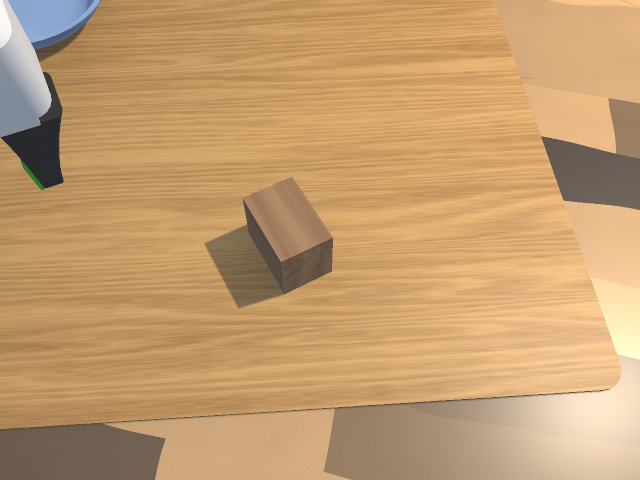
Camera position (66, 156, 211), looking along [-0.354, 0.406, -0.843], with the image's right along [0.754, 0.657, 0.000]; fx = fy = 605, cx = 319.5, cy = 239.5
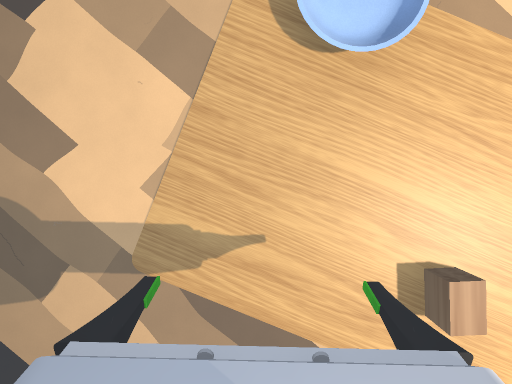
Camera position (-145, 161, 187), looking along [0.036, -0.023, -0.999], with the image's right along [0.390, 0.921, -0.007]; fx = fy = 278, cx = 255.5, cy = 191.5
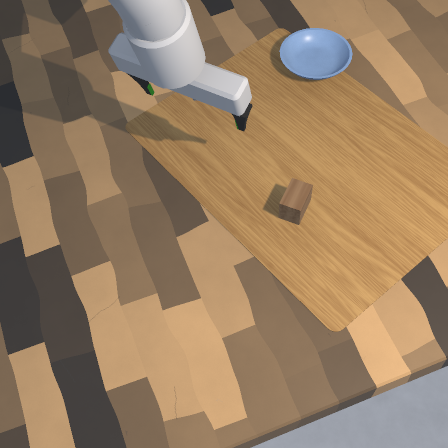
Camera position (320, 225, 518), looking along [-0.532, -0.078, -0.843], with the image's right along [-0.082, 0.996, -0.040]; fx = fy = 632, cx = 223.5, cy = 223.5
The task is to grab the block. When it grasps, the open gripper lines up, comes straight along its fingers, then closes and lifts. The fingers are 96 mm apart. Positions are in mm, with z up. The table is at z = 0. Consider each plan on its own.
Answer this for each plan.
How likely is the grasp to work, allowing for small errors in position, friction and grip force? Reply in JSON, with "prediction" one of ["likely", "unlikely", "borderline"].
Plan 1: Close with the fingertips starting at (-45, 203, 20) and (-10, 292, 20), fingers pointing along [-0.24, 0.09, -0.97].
{"prediction": "likely"}
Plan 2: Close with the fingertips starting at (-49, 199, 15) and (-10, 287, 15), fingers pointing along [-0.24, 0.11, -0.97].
{"prediction": "likely"}
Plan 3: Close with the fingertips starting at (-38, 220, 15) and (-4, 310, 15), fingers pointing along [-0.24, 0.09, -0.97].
{"prediction": "likely"}
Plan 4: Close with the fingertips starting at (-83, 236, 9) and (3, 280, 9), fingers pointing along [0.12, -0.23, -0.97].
{"prediction": "unlikely"}
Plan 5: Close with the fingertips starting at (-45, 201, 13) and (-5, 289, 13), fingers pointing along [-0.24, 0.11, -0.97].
{"prediction": "likely"}
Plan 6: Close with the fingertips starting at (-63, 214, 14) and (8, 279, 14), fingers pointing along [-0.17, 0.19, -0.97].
{"prediction": "likely"}
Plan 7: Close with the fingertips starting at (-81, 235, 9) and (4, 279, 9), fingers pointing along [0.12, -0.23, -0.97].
{"prediction": "unlikely"}
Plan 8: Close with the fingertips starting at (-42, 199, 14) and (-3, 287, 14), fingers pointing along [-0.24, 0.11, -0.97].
{"prediction": "likely"}
